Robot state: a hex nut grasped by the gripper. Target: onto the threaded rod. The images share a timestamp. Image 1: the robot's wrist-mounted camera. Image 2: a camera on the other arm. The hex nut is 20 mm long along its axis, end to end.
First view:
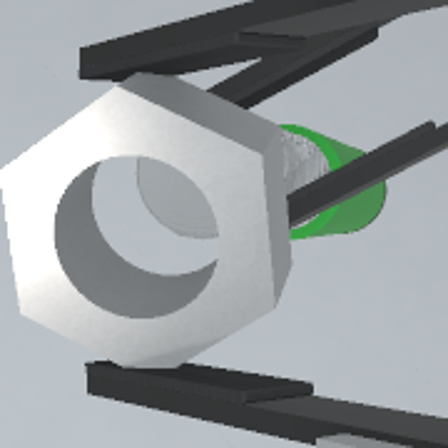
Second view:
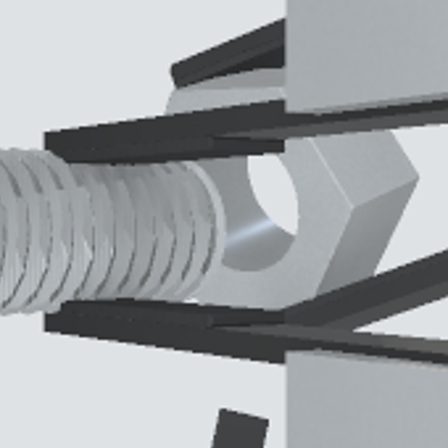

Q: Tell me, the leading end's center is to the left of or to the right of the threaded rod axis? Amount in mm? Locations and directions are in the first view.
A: left, 0.8 mm
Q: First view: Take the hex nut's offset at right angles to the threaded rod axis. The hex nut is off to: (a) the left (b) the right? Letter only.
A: a
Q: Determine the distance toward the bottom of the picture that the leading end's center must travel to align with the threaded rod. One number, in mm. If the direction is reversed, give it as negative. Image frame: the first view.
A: -5.5
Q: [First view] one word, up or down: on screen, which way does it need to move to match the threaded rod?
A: up
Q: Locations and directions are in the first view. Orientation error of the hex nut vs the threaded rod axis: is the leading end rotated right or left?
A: left
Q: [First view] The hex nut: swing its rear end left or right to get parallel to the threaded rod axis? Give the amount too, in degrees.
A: left, 3 degrees
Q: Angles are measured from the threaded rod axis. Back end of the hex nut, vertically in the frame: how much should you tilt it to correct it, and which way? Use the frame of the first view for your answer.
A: 15°, up
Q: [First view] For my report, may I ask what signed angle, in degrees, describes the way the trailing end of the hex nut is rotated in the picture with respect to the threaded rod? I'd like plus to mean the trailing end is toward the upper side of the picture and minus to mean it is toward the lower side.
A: -15°
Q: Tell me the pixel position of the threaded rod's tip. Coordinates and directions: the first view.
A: [198, 171]
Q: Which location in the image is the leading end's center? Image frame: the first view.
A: [165, 202]
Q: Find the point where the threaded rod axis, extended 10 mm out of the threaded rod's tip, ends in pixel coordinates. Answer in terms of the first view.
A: [182, 169]
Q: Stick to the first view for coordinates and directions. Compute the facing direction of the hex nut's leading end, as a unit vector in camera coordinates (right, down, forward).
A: [0.31, -0.27, 0.91]
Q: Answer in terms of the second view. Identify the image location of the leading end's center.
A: [235, 202]
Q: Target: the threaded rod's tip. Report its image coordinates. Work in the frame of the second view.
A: [174, 229]
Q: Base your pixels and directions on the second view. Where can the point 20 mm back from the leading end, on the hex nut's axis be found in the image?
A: [303, 174]
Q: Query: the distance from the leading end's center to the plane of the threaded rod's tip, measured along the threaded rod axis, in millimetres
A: 17.6 mm
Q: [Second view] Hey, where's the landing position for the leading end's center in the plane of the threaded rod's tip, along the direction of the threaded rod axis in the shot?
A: [159, 201]
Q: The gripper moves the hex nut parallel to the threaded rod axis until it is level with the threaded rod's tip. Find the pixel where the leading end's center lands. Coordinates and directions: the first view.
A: [193, 203]
